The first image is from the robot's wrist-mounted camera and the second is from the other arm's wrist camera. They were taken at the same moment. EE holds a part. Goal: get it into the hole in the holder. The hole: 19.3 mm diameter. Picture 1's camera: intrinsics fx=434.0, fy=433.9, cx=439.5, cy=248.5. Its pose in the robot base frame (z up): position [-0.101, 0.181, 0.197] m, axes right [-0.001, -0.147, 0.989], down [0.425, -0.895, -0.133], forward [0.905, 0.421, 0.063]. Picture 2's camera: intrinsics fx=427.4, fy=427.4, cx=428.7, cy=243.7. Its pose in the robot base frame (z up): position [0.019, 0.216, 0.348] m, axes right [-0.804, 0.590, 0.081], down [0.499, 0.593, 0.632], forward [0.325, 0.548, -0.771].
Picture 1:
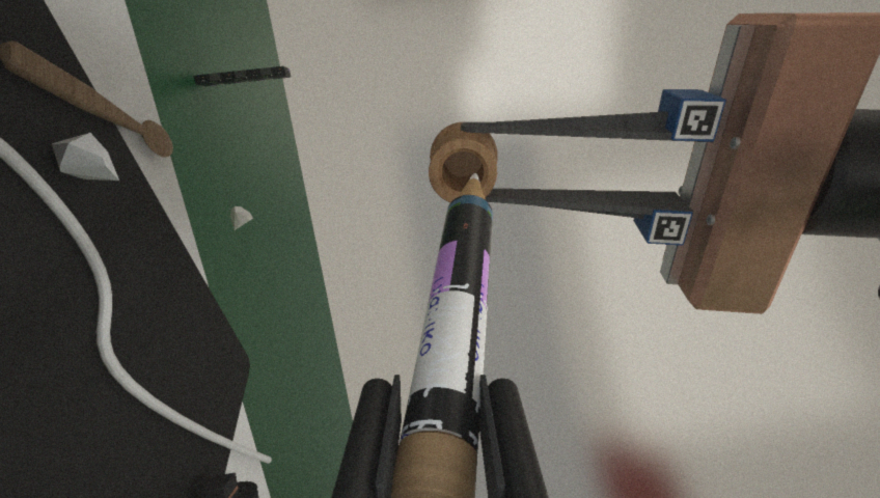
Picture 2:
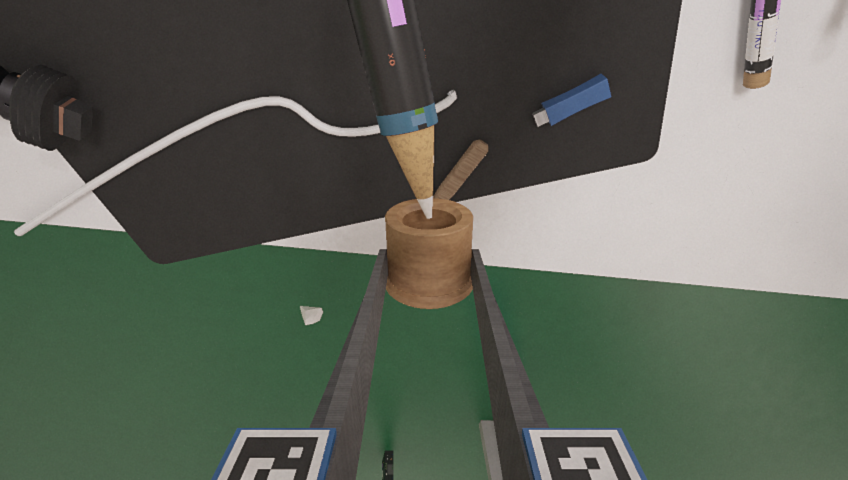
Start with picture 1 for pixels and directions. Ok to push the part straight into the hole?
No. Tilt the part's rear end 4° to the right and 12° toward the viewer, pivoting on its leading end. Shift the part 5.6 mm to the left. Then push it straight in.
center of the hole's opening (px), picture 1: (462, 173)
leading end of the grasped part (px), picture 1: (475, 174)
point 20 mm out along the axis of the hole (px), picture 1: (461, 189)
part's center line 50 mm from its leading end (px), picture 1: (465, 245)
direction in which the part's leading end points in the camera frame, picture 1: [0.13, -0.64, 0.76]
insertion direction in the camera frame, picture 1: [0.06, -0.47, 0.88]
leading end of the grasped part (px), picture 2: (429, 217)
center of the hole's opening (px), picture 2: (429, 214)
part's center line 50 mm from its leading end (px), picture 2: (394, 61)
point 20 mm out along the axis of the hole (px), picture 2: (429, 160)
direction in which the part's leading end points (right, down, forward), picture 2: [0.20, 0.89, 0.41]
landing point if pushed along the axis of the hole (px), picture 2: (429, 221)
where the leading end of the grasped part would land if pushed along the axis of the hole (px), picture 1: (475, 173)
